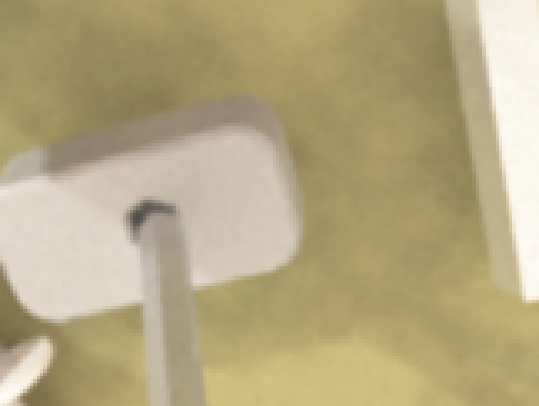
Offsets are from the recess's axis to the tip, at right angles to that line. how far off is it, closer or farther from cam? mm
closer, 0.8 mm
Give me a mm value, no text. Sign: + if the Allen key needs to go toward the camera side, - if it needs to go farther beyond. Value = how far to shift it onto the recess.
-0.8
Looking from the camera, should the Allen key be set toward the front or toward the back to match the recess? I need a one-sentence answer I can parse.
It should be set toward the back.
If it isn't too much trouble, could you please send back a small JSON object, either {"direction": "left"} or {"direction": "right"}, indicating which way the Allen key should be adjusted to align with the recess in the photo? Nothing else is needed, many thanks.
{"direction": "left"}
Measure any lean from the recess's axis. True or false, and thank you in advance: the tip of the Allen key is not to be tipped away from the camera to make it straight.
False
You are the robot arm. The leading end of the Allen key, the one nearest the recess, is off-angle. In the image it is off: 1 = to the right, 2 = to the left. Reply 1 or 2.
2
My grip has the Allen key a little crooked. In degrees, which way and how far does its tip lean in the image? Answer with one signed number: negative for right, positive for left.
10°
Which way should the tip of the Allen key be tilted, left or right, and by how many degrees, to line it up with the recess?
Right, 10 degrees
